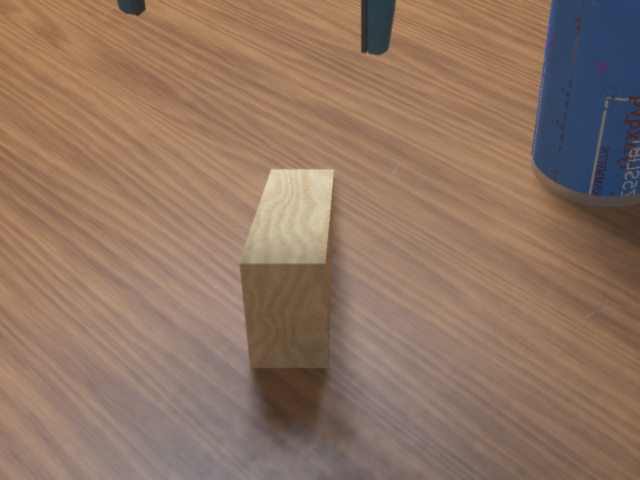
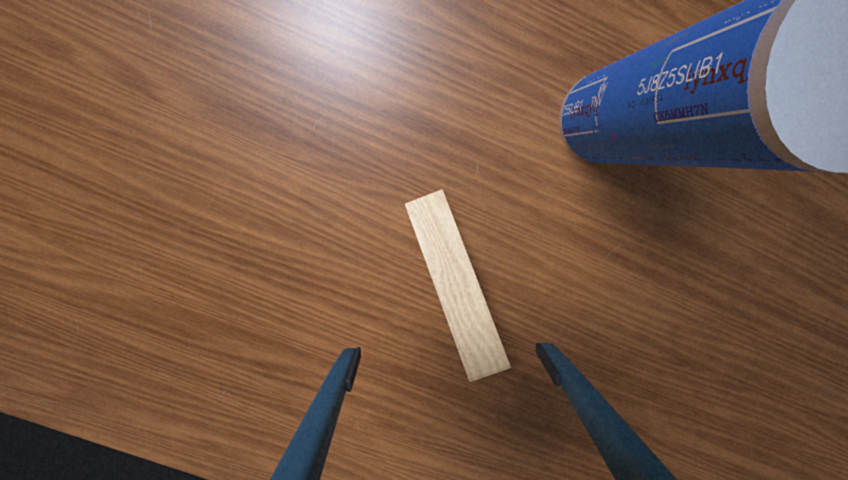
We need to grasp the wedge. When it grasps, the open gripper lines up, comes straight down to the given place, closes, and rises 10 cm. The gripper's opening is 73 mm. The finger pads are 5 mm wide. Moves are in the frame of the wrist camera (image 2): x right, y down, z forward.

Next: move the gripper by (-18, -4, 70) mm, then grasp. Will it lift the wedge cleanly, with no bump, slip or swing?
No
